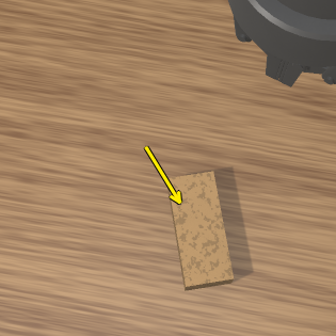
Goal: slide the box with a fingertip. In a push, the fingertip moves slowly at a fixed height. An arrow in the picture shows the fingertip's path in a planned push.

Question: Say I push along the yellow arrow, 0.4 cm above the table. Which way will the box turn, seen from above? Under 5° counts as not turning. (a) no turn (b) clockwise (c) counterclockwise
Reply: a
